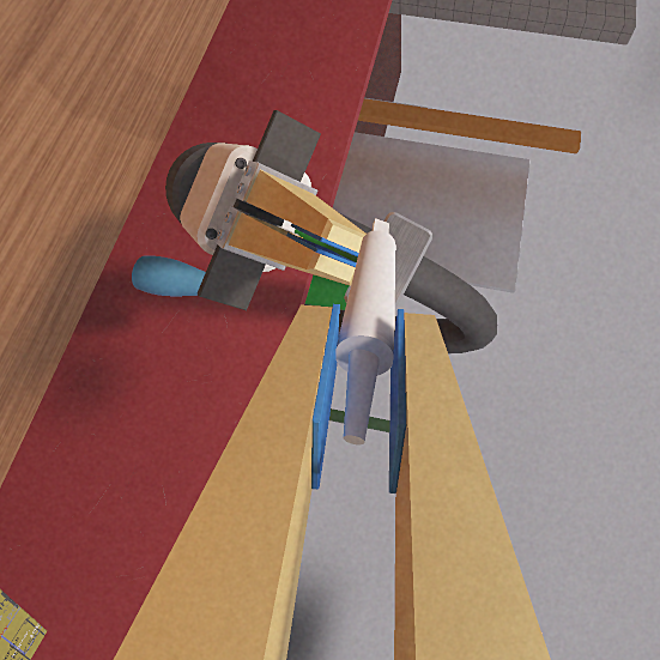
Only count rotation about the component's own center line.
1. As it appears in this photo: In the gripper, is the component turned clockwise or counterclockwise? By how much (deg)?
16 degrees clockwise
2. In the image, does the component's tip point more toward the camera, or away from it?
away
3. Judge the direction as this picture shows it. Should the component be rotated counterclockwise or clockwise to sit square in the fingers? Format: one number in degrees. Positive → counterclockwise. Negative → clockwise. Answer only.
16
